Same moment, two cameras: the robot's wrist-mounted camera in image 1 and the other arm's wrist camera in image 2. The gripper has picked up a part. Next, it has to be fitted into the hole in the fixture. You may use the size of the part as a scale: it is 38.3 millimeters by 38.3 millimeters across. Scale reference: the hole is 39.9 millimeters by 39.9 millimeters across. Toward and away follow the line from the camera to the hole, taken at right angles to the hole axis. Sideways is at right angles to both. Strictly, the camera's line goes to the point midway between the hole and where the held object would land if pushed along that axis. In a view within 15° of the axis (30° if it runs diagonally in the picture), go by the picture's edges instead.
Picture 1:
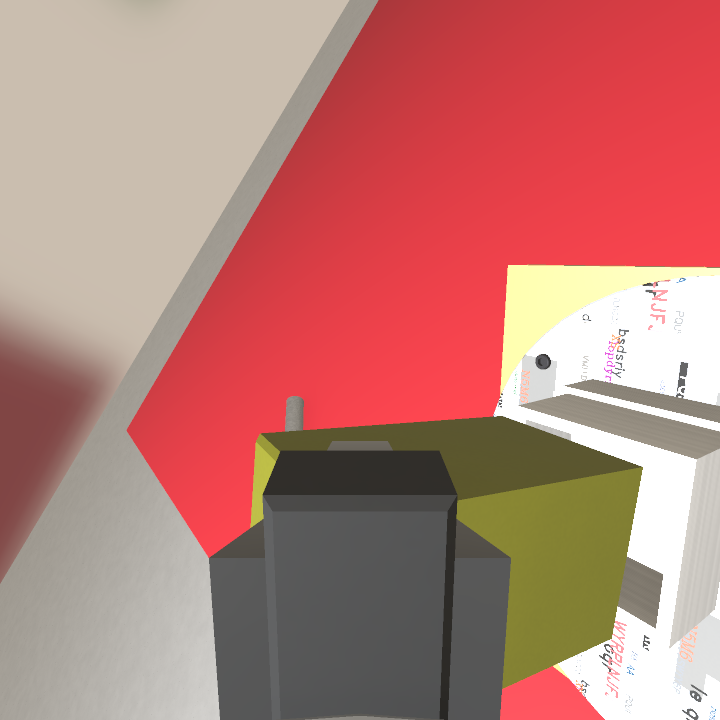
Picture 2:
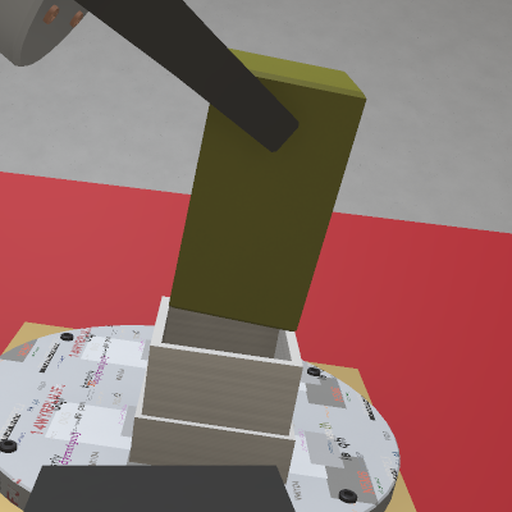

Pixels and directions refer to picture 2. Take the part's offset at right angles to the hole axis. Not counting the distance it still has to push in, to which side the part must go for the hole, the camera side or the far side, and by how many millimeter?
To the far side, 4 mm.

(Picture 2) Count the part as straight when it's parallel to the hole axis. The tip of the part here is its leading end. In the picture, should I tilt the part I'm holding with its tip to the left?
No

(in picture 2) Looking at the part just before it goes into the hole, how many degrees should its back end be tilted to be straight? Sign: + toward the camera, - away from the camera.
-6°

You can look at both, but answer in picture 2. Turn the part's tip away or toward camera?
toward
